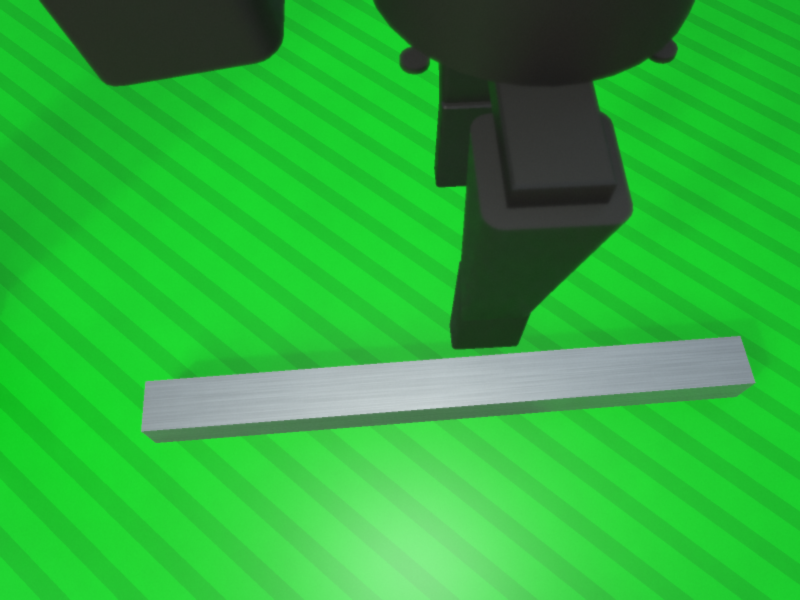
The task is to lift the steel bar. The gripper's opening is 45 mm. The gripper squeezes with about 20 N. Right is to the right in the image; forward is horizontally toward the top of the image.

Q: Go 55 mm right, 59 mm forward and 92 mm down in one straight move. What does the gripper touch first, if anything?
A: Nothing
